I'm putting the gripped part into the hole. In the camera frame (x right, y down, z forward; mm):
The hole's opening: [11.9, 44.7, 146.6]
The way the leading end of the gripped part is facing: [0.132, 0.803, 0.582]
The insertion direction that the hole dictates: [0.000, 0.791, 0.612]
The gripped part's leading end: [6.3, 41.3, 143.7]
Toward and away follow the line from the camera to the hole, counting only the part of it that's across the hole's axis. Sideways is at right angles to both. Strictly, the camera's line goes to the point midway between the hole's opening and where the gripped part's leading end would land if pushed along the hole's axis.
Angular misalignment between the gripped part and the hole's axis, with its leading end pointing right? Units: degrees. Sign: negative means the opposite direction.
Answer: 8

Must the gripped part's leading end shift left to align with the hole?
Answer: no

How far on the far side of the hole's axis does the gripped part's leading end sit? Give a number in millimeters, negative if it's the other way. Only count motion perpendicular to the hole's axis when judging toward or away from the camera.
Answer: -0.8

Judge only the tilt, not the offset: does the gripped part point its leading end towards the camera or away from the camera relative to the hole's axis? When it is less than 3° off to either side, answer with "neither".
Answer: neither
